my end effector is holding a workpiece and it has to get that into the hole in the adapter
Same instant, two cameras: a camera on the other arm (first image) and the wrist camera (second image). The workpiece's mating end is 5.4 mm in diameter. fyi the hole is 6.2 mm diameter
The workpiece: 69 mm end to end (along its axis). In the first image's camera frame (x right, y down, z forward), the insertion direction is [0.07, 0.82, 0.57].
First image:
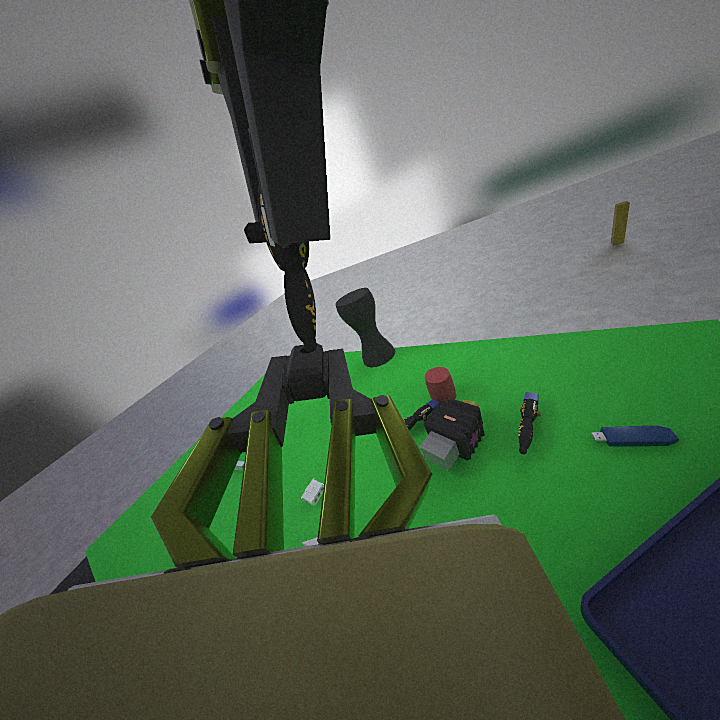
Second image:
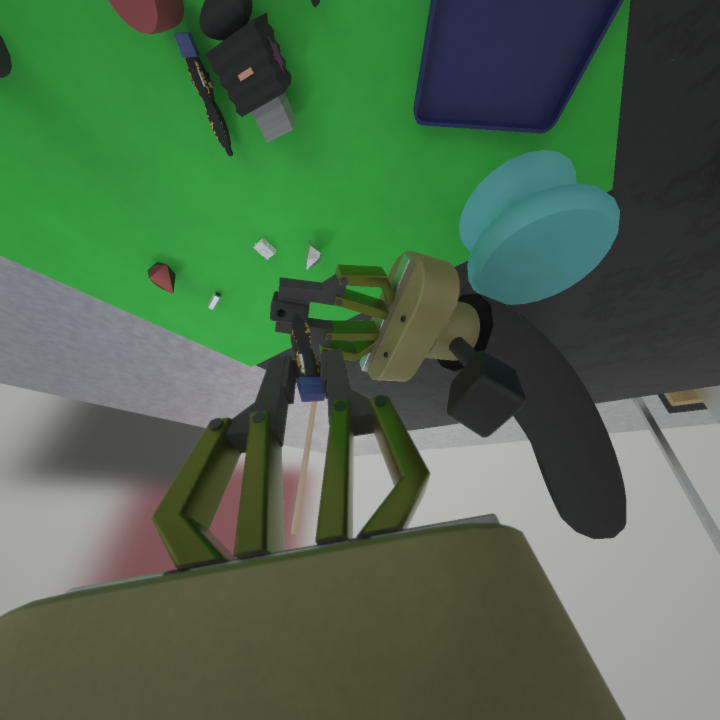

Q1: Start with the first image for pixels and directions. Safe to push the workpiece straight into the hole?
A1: Not yet. Swing the workpiece's tail end 10° away from the viewer, pivoting on its tip. Shift the workpiece 1.9 mm to the left and 9.6 mm away from the viewer. Then guide it straight in.
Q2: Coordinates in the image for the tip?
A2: [311, 349]
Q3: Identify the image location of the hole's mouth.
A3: [306, 349]
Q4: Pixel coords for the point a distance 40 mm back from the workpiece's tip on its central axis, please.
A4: [291, 254]
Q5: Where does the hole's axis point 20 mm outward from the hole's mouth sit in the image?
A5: [297, 310]
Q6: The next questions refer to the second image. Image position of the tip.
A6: [295, 316]
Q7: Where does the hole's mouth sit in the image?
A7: [281, 313]
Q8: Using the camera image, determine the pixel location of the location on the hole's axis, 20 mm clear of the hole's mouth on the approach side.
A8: [277, 331]
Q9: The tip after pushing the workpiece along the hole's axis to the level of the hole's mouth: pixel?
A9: [296, 311]
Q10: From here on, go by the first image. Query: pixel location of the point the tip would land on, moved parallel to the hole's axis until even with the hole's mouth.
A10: [313, 359]
